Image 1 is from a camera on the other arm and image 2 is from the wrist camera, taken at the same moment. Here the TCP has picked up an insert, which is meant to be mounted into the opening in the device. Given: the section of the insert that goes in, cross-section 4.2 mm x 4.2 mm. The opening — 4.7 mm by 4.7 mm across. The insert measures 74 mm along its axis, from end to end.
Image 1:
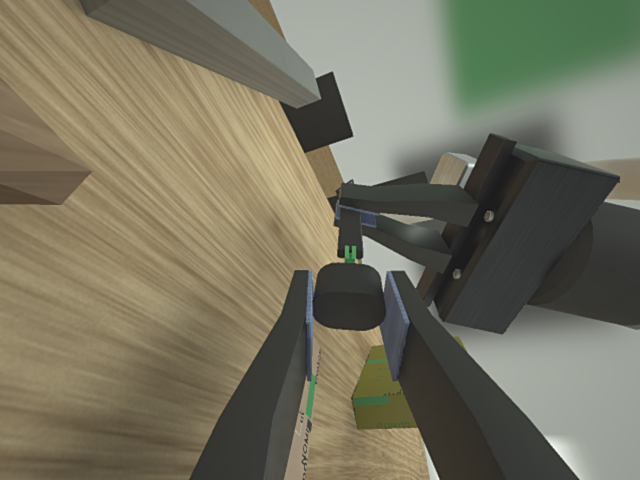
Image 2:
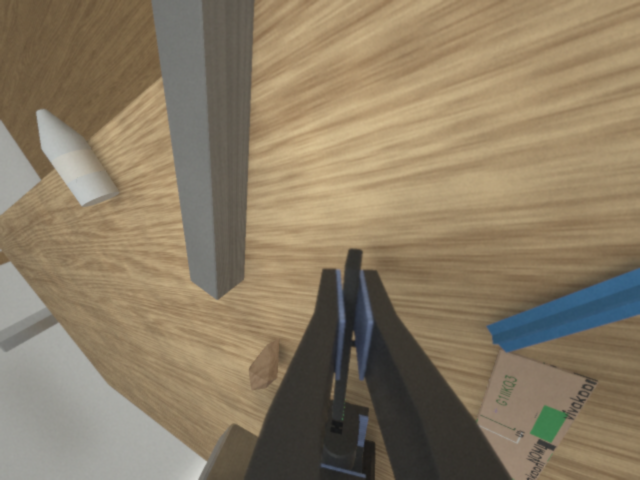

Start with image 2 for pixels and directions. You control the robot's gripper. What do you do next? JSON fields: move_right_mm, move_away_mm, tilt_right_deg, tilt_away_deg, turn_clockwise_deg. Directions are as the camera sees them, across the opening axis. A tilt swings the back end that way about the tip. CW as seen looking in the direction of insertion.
{"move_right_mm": 0.0, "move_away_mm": -0.2, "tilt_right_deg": 0, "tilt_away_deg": 0, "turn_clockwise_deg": 0}
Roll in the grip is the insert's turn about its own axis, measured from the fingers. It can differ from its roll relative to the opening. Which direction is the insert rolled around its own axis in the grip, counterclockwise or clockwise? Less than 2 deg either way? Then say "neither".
Clockwise
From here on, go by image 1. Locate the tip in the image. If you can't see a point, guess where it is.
(350,262)
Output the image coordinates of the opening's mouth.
(350,276)
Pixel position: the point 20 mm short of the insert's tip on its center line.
(350,236)
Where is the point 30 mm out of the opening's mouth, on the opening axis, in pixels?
(350,235)
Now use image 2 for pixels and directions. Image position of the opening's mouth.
(336,427)
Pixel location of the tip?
(338,414)
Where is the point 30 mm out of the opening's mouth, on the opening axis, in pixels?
(341,382)
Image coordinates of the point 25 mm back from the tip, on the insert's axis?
(342,375)
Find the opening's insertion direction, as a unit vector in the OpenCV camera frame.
[-0.03, 0.87, 0.50]
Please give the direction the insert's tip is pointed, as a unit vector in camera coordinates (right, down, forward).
[-0.03, 0.87, 0.50]
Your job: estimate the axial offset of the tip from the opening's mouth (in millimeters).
8.6 mm
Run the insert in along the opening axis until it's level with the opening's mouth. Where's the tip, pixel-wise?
(336,426)
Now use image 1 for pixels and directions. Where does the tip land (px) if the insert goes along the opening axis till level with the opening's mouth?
(350,276)
